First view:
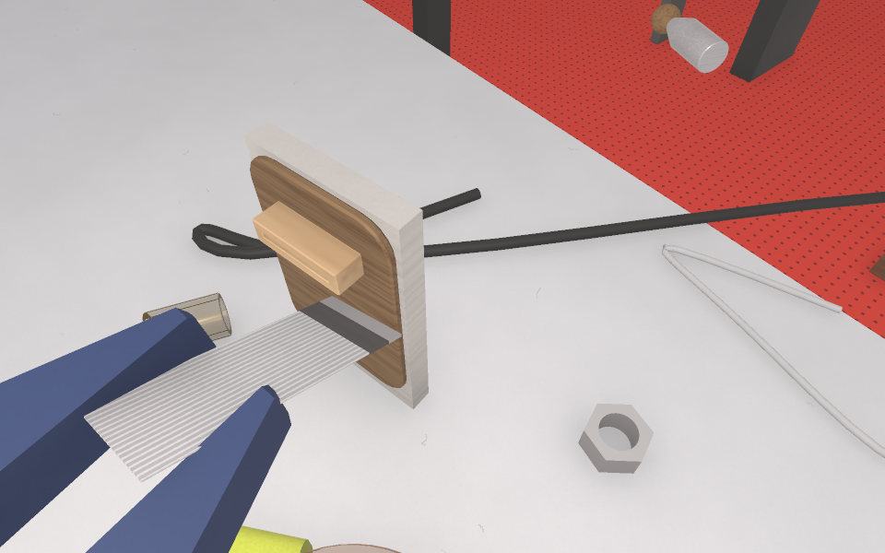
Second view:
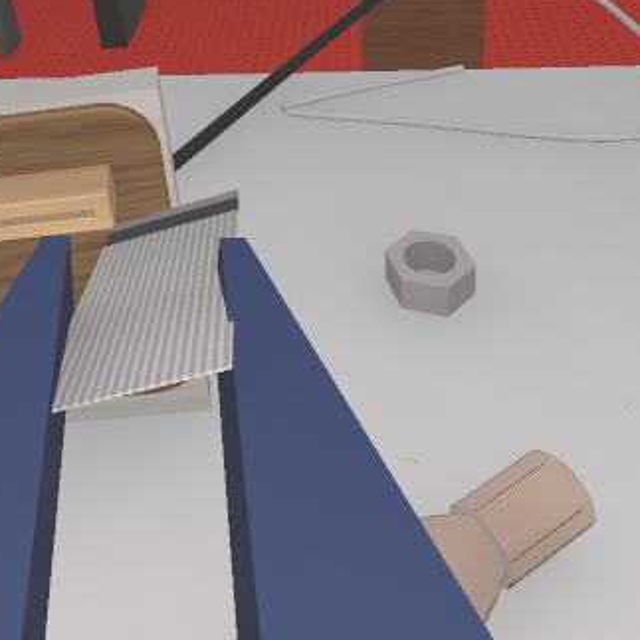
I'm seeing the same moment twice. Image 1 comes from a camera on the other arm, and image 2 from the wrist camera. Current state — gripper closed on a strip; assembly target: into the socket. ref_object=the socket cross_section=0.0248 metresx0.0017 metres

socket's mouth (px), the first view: (294, 257)
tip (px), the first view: (365, 315)
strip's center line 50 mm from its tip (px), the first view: (156, 418)
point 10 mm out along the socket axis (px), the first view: (263, 280)
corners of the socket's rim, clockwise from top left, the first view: (262, 233), (327, 278), (328, 282), (263, 237)
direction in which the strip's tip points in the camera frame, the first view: [0.64, -0.32, 0.70]
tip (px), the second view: (175, 209)
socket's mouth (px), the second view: (28, 221)
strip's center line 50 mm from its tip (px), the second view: (138, 353)
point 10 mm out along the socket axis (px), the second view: (20, 258)
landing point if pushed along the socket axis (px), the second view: (174, 201)
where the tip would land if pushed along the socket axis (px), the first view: (371, 309)
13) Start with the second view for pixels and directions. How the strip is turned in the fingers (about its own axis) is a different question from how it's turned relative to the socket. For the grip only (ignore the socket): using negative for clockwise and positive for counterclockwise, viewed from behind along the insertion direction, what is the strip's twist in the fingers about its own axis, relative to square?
19.7°
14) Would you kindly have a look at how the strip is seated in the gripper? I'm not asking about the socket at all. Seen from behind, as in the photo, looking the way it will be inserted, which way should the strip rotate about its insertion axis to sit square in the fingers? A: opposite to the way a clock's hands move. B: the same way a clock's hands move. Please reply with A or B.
B
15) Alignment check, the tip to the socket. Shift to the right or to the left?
left
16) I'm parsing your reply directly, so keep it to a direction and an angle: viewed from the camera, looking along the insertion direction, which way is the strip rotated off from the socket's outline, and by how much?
counterclockwise 11.8°
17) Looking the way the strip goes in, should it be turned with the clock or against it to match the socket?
With it
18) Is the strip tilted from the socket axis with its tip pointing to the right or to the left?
right
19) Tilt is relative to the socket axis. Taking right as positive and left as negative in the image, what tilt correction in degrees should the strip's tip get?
-8.5°
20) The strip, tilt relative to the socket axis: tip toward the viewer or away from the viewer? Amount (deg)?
away, 18.2 degrees
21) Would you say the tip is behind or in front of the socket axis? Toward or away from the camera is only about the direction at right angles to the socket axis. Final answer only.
in front
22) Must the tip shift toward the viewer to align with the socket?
no
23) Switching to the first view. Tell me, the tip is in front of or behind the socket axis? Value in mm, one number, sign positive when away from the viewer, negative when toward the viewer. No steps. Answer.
-16
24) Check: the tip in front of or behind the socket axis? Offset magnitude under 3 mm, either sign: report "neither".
in front
